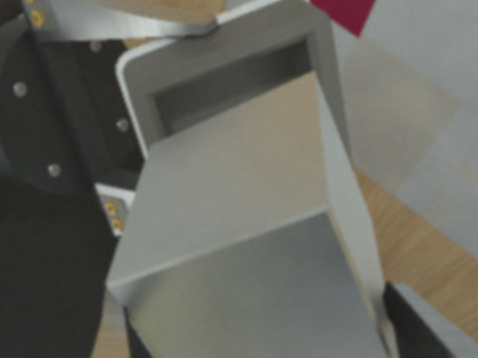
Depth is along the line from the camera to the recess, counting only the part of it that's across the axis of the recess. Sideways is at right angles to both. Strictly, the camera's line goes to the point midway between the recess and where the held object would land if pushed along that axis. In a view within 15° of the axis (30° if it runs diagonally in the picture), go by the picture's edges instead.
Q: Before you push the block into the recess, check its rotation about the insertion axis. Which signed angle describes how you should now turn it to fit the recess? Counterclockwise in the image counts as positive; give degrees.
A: -10°
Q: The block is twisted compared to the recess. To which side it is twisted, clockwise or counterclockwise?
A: Counterclockwise
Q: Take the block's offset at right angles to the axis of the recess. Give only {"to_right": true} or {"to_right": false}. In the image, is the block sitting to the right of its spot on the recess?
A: {"to_right": false}
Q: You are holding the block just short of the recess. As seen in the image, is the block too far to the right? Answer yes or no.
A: No
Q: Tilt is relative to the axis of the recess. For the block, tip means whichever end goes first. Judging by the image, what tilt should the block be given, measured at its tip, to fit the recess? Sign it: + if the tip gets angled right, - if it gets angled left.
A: -14°
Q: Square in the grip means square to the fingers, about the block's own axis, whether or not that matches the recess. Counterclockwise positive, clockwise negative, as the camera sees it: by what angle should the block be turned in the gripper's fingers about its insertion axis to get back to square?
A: -31°
